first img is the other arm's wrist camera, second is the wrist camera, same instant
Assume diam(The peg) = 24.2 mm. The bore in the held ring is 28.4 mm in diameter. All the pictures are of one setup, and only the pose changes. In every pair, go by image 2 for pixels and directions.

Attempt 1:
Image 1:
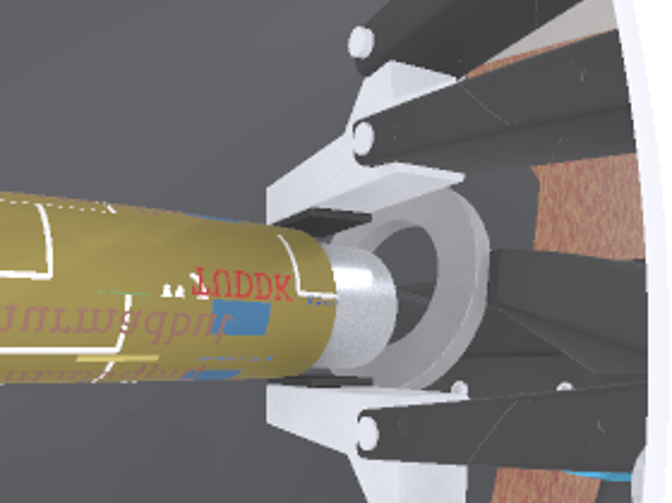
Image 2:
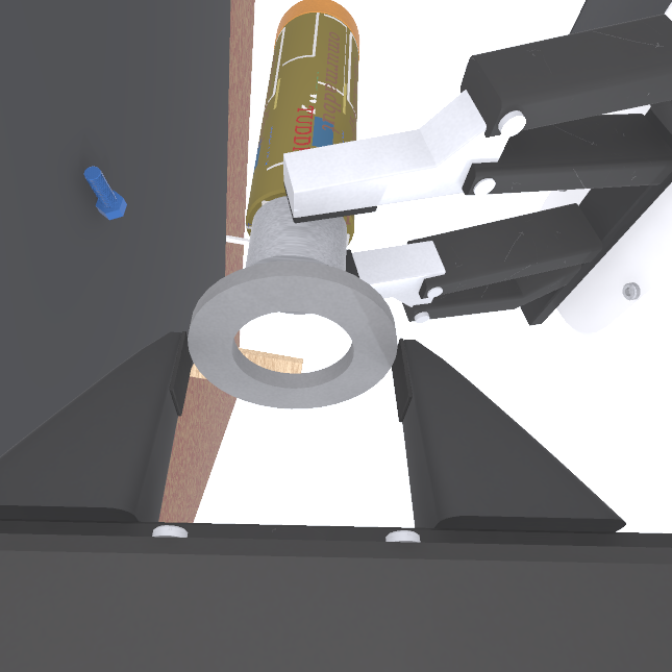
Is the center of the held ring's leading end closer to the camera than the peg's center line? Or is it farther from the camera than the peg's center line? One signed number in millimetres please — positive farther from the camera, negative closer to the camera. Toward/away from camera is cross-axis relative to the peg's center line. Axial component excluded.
6
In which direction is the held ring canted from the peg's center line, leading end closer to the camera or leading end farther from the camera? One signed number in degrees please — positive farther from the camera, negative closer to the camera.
12
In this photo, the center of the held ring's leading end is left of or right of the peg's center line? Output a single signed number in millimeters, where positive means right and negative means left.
1
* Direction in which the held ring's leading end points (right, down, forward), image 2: [0.01, -0.77, 0.64]

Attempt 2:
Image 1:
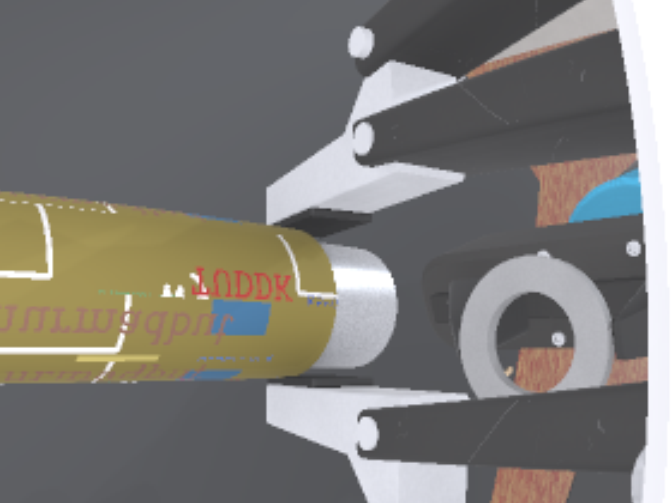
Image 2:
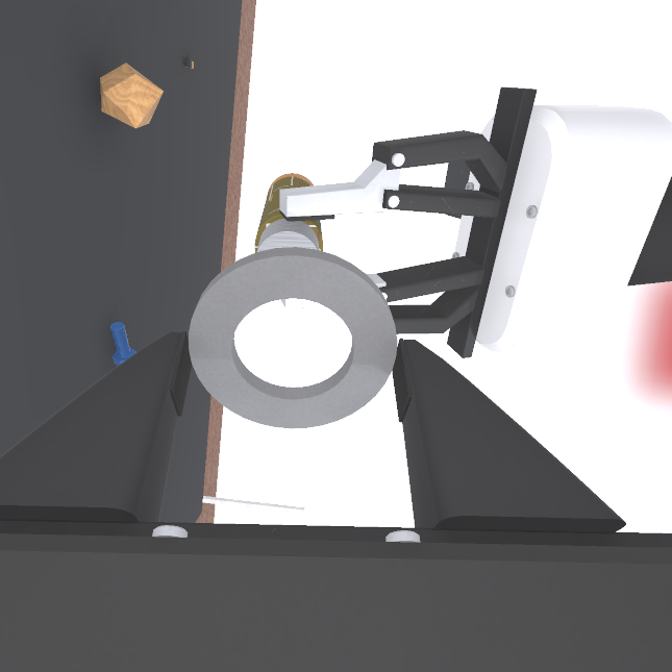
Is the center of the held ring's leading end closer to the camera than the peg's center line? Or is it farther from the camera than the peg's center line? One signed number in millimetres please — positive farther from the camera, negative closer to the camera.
-6
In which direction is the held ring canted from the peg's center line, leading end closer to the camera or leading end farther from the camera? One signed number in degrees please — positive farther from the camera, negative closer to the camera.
-4
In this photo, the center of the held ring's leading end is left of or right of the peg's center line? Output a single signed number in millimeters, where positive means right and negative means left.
3
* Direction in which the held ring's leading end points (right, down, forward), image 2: [0.00, -0.56, 0.83]

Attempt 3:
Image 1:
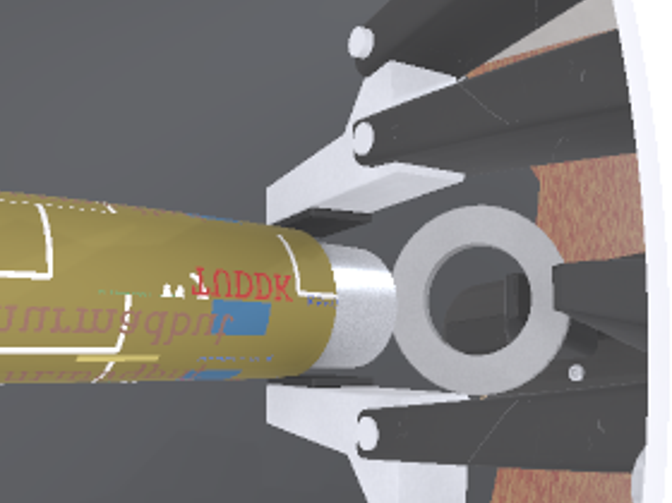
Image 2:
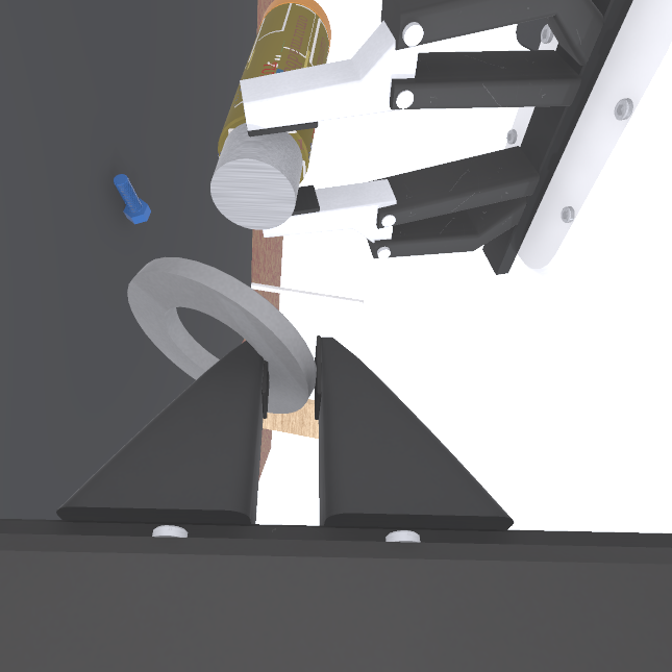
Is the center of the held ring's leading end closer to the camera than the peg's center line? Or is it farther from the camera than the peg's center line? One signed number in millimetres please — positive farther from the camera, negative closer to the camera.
4
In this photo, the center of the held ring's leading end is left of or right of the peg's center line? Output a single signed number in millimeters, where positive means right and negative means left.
2
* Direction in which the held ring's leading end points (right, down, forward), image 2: [0.45, -0.74, 0.50]

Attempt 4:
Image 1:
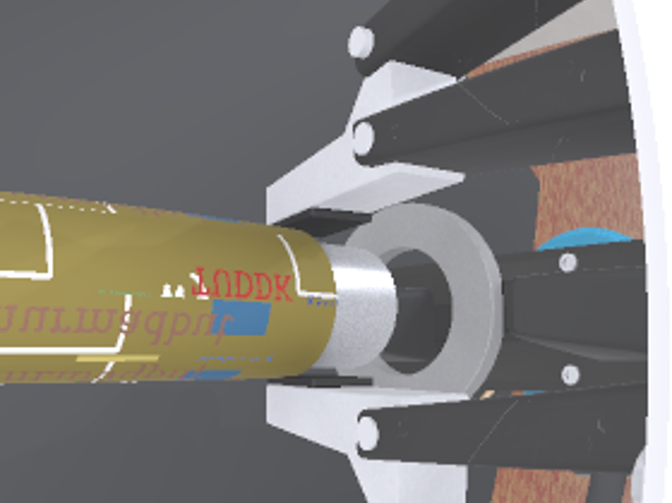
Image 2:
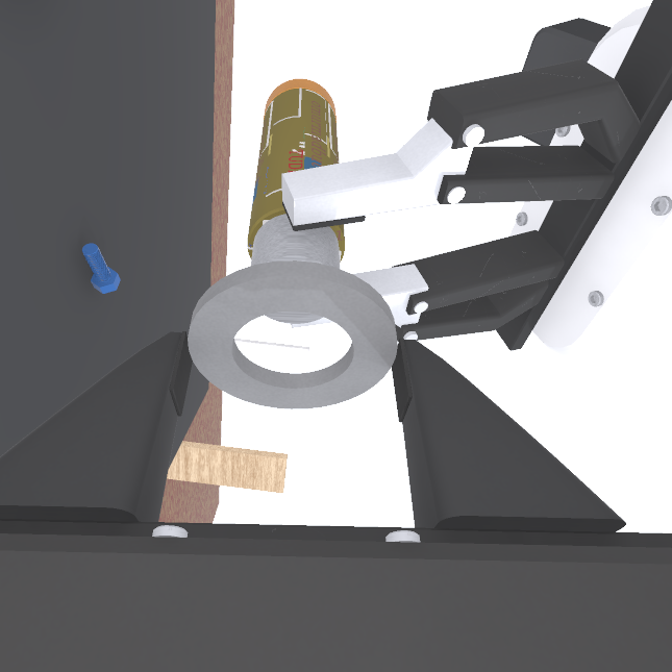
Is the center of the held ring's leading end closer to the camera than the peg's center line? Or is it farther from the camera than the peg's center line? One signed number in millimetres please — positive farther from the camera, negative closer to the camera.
0
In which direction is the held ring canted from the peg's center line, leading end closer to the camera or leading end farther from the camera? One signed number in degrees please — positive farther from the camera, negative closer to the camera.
0
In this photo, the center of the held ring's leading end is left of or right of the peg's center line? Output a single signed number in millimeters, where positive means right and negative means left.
0
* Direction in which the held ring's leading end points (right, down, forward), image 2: [0.01, -0.77, 0.64]
